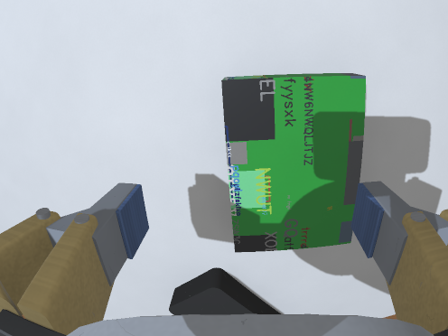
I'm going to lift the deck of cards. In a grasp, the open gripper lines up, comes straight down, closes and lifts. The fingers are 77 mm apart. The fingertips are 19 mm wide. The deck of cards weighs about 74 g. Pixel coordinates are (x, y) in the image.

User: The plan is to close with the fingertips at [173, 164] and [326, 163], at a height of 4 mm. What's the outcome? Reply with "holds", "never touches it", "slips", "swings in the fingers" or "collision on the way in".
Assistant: collision on the way in
